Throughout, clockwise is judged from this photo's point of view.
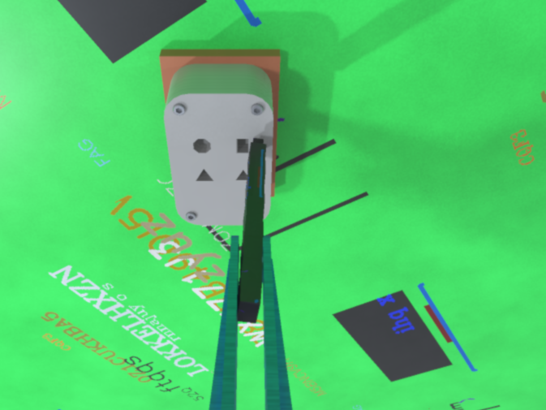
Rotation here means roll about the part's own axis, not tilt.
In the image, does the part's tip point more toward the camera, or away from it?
away
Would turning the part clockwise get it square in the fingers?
no
